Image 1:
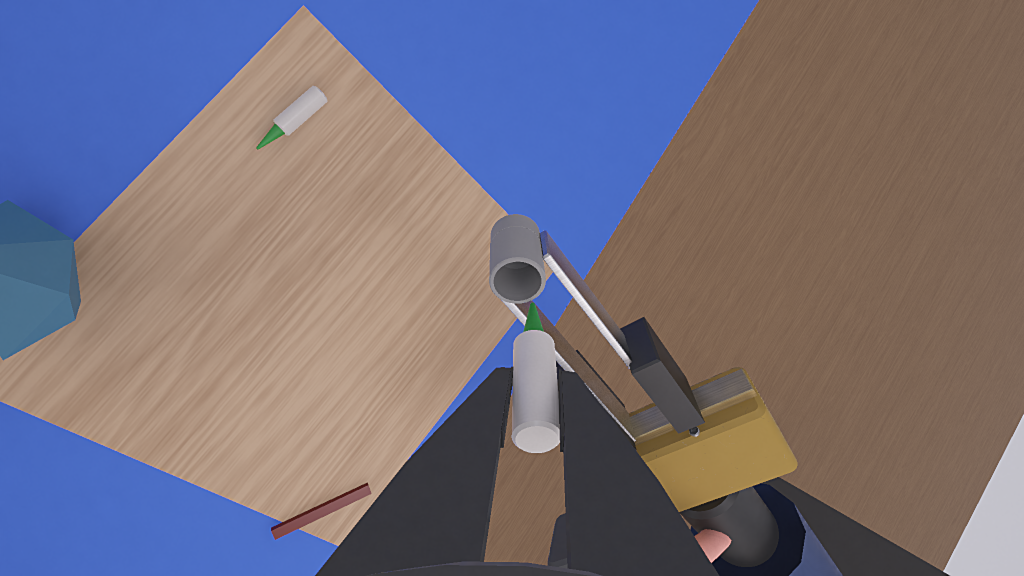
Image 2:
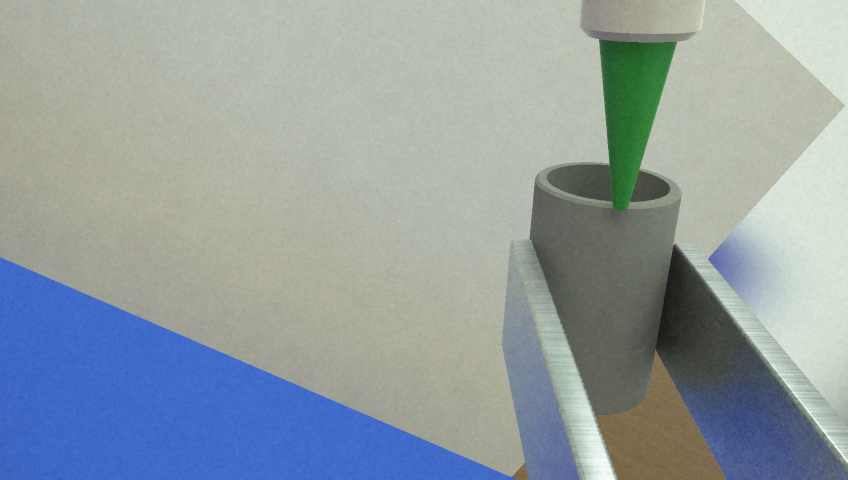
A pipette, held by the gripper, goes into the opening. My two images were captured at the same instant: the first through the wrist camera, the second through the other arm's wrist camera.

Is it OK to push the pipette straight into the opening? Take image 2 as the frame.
Not yet. Shift the pipette 11.1 mm away from the camera. Then guide it straight in.
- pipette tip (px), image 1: (532, 304)
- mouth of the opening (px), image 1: (517, 281)
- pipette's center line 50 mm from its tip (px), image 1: (536, 414)
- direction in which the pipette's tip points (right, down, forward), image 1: [0.01, -0.59, 0.81]
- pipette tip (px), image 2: (620, 208)
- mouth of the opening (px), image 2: (607, 181)
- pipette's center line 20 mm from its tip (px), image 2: (637, 42)
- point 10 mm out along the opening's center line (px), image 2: (616, 109)
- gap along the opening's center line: 0.2 mm
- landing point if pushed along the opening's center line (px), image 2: (620, 209)
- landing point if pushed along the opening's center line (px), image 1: (532, 304)
